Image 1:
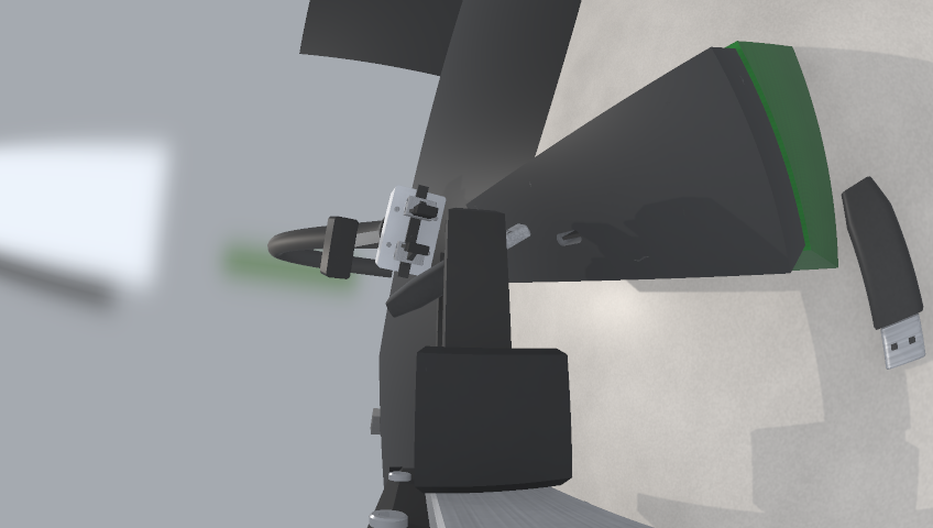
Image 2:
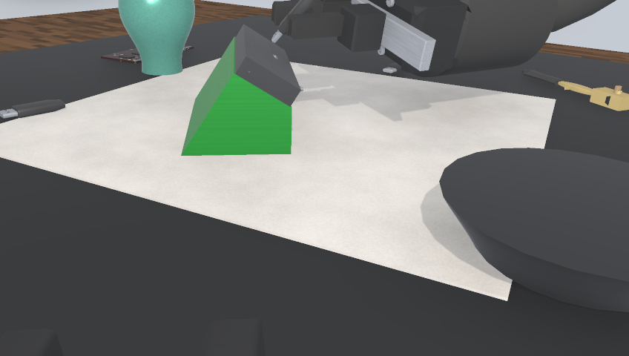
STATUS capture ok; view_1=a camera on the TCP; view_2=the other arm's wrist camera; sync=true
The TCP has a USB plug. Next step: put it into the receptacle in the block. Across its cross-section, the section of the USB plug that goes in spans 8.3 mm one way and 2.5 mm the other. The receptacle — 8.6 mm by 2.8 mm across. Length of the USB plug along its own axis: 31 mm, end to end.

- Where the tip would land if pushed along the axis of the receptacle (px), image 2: x=266, y=51
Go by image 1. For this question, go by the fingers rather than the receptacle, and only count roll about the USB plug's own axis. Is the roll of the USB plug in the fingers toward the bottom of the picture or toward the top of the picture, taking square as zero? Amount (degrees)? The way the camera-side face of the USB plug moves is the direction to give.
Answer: Down, 27°
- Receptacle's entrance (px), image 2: x=275, y=56
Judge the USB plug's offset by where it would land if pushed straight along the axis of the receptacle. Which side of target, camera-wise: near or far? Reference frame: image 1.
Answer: Far.
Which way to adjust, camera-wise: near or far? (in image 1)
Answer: Near.
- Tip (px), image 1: x=524, y=228
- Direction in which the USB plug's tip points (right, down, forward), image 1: [0.86, -0.51, -0.03]
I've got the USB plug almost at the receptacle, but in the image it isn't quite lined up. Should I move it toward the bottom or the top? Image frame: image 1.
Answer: bottom
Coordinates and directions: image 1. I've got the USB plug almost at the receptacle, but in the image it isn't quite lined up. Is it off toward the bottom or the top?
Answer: top
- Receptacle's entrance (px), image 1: x=568, y=238
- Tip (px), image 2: x=274, y=39
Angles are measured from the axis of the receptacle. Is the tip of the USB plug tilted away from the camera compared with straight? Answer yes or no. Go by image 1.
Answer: no
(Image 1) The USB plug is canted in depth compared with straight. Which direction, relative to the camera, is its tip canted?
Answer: Toward the camera
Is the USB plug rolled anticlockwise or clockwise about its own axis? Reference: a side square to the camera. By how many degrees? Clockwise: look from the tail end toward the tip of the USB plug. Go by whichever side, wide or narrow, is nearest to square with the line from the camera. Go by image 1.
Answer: Clockwise, 9°
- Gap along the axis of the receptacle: 7.5 mm
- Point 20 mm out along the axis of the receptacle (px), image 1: x=488, y=280
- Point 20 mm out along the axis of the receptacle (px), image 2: x=296, y=22
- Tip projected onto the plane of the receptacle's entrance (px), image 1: x=552, y=215
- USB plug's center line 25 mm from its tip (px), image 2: x=306, y=2
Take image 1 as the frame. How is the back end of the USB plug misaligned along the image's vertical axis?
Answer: Tilted down
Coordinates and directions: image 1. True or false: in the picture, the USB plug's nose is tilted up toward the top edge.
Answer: True
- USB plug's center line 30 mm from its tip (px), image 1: x=398, y=303
